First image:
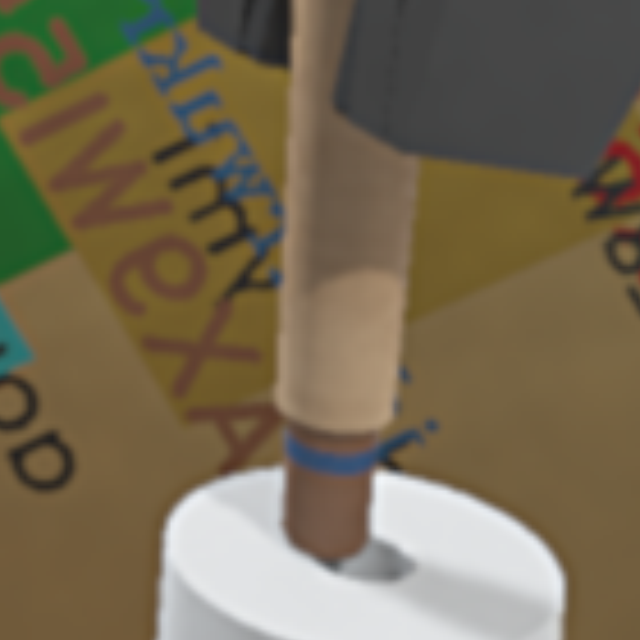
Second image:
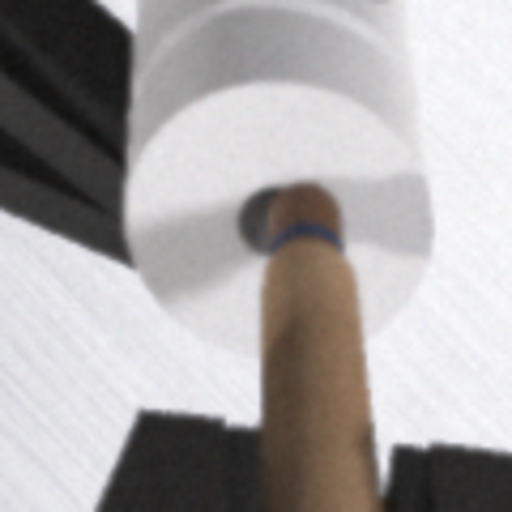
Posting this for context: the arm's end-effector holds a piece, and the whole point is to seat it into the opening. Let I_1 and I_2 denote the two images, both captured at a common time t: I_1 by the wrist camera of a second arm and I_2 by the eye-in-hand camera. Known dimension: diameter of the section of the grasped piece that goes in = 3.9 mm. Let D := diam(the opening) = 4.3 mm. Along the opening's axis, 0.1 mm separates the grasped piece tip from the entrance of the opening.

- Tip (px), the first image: (324, 541)
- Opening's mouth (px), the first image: (362, 556)
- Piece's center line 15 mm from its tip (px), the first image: (350, 188)
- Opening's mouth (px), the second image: (279, 223)
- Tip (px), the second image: (305, 209)
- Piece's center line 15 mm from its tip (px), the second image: (316, 419)
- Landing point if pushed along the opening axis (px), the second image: (305, 207)
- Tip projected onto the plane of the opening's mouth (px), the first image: (324, 545)
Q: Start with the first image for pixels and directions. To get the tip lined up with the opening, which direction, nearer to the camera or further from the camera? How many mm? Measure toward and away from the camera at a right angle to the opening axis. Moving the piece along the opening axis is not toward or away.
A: Nearer, 0.5 mm
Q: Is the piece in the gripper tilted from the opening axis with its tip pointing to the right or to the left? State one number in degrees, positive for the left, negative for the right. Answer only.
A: 0
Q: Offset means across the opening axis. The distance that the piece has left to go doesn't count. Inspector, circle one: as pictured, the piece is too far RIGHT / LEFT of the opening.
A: Left
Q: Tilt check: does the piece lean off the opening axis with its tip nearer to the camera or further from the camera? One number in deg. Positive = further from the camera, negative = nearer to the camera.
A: 0
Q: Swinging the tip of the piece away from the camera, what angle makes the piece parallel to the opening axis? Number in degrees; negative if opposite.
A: 0
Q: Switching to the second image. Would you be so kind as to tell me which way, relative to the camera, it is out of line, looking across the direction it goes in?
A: Toward the camera
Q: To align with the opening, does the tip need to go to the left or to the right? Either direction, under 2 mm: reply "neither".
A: neither
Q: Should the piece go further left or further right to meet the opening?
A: left
